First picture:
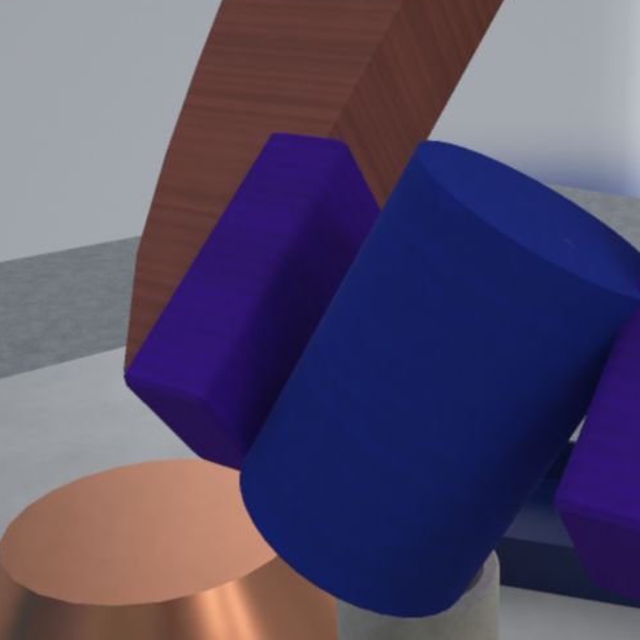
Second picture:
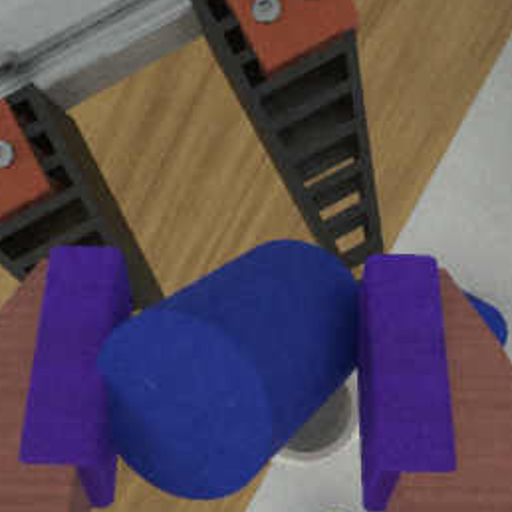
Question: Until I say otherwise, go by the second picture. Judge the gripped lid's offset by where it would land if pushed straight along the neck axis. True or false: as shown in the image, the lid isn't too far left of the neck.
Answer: False
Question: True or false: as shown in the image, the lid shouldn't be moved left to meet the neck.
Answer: True
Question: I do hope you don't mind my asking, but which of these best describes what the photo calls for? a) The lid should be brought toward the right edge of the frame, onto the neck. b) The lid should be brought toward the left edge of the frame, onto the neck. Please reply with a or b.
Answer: a
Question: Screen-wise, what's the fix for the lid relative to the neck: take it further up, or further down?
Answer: Take it further down on the screen.
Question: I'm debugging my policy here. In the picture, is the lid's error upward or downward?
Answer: Upward
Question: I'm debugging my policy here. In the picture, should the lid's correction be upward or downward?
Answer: Downward
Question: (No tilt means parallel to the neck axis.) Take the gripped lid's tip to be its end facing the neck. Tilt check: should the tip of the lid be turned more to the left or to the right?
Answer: left
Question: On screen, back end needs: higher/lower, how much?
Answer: Higher, 13.7°
